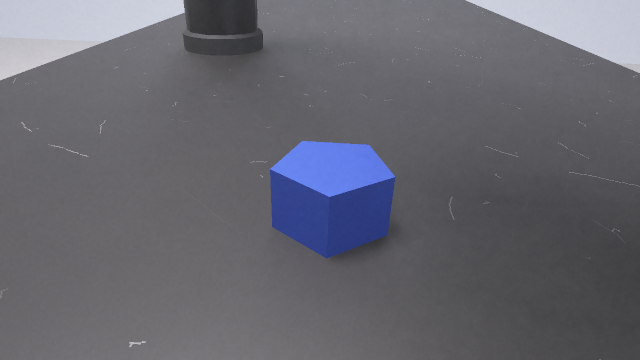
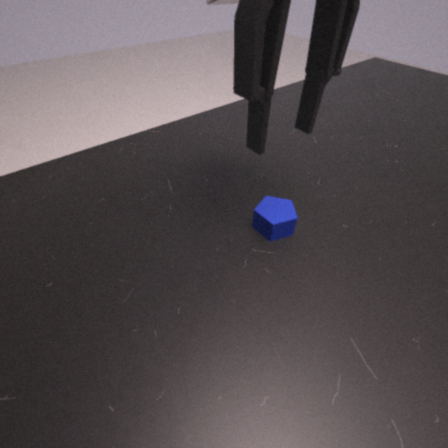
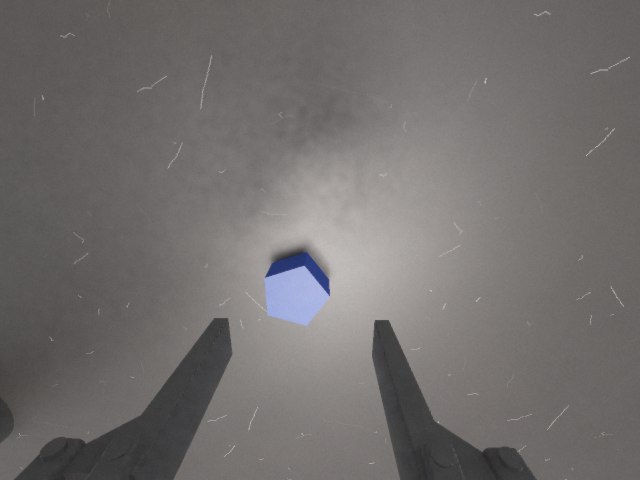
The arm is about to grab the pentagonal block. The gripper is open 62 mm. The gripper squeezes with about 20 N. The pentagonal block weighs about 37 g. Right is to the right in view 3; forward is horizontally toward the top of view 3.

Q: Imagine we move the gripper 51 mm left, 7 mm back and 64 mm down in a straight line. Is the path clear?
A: Yes.
